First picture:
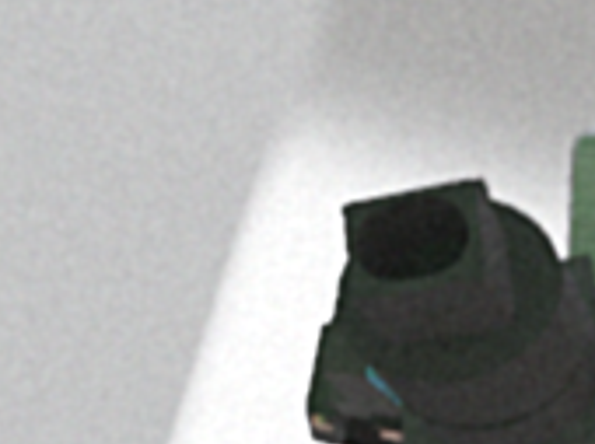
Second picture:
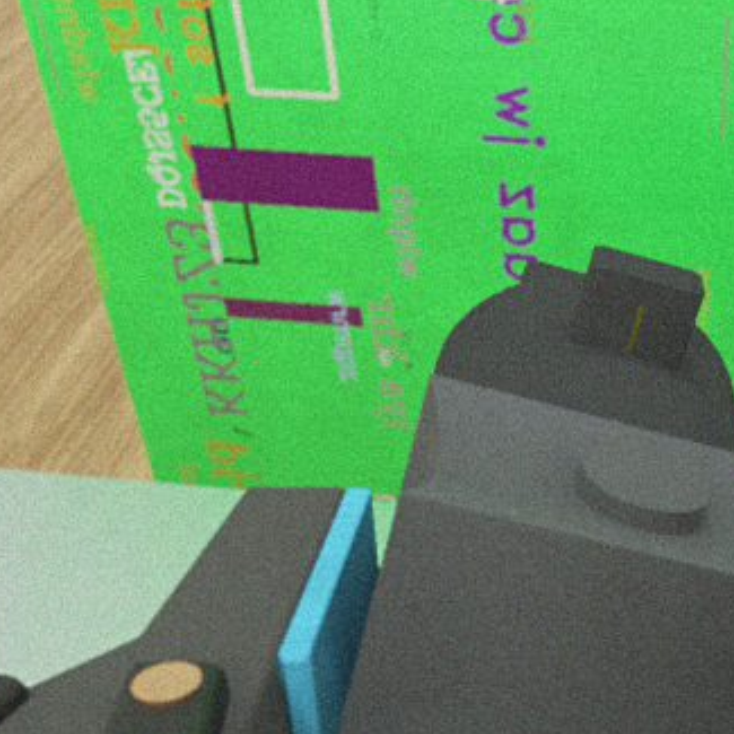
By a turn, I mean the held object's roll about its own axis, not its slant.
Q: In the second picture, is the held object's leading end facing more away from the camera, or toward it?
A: away

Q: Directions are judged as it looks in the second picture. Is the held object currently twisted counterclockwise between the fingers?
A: no
